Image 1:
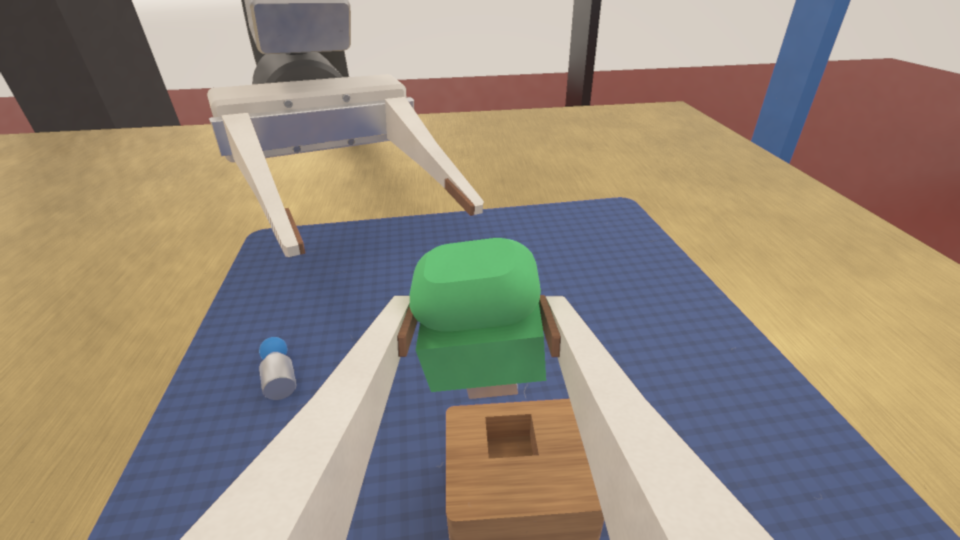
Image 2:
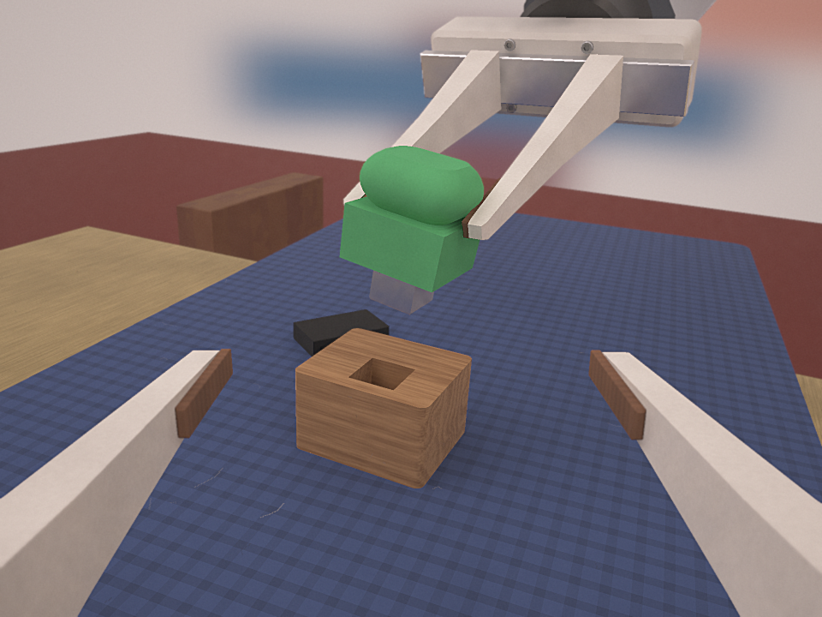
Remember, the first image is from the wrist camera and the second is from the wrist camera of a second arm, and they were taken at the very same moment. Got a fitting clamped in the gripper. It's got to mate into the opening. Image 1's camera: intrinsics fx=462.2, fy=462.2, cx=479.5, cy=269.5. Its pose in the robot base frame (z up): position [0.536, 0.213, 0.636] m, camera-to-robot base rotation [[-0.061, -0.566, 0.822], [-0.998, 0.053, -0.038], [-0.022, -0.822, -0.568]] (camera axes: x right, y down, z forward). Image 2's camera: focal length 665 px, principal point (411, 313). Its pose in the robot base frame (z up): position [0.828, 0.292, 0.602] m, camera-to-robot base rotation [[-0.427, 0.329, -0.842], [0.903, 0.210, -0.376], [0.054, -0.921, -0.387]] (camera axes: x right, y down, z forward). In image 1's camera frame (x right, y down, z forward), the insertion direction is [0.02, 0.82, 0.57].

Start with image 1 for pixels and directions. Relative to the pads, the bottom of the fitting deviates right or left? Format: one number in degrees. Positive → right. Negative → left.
9
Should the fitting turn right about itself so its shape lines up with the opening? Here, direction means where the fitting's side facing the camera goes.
yes
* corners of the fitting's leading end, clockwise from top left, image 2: (370, 299), (393, 286), (430, 301), (409, 314)
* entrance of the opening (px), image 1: (510, 435)
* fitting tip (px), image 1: (493, 378)
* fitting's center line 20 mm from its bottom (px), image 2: (411, 244)
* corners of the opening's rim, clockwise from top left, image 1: (485, 416), (531, 413), (538, 455), (488, 458)
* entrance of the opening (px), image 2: (382, 373)
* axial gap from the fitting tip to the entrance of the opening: 29.7 mm
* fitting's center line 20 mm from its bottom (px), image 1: (484, 334)
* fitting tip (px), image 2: (401, 300)
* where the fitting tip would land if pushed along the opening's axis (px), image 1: (493, 434)
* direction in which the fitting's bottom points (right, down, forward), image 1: [0.15, 0.81, 0.57]
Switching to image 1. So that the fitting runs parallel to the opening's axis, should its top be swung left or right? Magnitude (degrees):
7 deg right
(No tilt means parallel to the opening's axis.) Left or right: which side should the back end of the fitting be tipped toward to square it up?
Right
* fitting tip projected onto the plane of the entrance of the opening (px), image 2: (397, 378)
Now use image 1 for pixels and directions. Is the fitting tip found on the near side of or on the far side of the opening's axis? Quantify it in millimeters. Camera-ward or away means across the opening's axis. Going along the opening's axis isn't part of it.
0.3 mm to the far side
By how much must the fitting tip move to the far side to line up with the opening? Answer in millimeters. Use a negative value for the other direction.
-0.3
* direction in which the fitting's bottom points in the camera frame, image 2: [-0.17, 0.89, 0.43]
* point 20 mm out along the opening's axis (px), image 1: (511, 399)
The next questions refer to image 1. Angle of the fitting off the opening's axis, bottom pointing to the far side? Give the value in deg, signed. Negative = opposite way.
1
